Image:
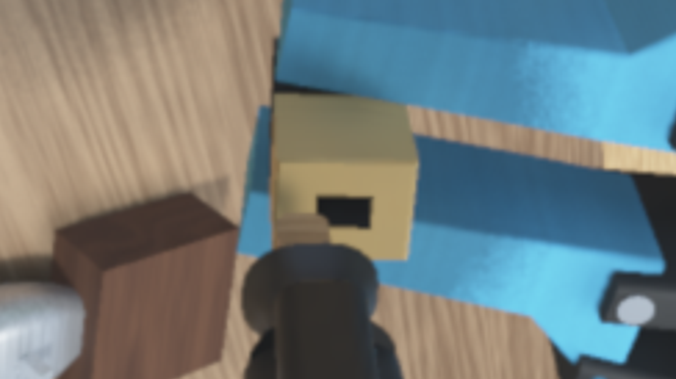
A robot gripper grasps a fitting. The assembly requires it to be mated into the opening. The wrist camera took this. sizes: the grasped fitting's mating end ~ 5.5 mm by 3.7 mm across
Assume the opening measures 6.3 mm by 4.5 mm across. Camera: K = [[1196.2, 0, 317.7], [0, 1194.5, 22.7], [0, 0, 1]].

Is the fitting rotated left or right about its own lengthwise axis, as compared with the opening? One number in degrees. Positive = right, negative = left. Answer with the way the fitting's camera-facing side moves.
-1

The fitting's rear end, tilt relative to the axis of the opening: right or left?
Right

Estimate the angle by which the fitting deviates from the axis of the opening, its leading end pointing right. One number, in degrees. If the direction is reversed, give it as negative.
-4

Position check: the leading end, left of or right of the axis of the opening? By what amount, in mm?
5.0 mm left

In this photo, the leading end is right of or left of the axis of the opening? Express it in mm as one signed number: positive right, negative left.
-5.0

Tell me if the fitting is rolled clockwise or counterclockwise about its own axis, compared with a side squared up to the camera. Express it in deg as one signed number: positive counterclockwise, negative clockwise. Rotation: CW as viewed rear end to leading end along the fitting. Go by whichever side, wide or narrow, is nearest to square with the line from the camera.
-9

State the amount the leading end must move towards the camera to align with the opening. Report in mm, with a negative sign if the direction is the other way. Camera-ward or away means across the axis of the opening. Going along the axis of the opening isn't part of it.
-0.5
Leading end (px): (298, 220)
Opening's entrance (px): (343, 212)
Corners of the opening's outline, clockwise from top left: (316, 195), (373, 196), (370, 229), (314, 228)
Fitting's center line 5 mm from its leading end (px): (303, 248)
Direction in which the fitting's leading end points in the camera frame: [-0.11, -0.44, 0.89]
